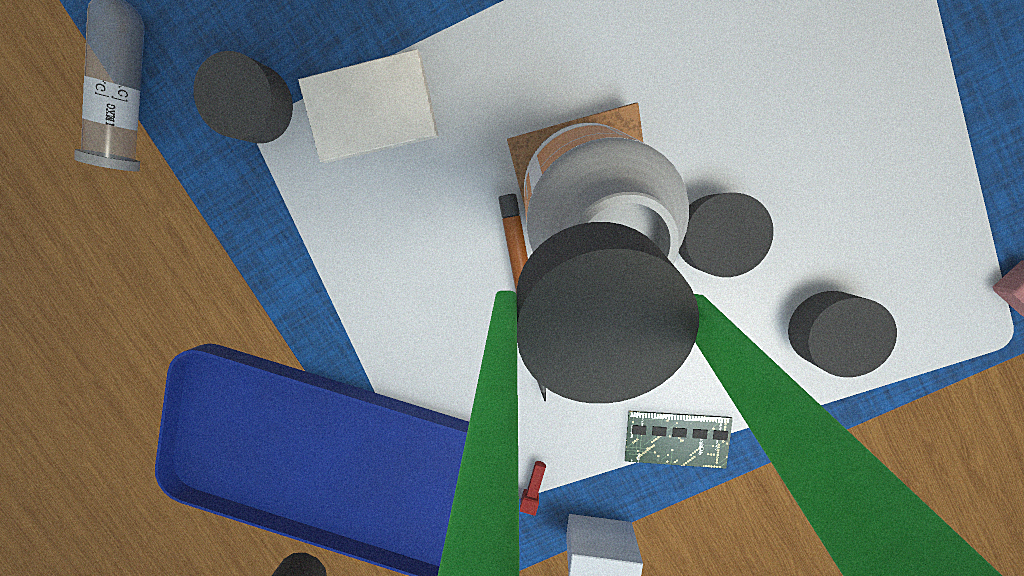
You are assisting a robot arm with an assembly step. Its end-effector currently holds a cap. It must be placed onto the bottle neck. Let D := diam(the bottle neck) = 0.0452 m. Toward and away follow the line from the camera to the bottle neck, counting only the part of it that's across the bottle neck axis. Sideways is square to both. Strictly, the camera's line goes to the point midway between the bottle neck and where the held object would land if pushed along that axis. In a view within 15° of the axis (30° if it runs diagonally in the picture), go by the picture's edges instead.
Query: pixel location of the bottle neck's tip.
(623, 248)
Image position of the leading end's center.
(593, 295)
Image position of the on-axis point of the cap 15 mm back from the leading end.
(601, 318)
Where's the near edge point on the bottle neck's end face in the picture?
(601, 201)
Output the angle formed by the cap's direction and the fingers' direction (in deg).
0
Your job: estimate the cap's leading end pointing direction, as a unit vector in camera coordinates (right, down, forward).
[0.00, -0.44, 0.90]
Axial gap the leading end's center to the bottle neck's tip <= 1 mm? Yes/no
No
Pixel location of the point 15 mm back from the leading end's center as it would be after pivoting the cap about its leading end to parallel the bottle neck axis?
(601, 318)
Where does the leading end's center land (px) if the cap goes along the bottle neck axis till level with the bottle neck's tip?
(578, 255)
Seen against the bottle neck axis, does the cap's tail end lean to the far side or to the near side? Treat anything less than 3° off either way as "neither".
neither
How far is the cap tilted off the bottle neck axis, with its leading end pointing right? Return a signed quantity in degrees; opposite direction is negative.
0
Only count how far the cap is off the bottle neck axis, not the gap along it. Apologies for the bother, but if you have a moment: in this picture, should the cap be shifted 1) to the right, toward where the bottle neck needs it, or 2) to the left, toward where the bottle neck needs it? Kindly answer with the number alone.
1
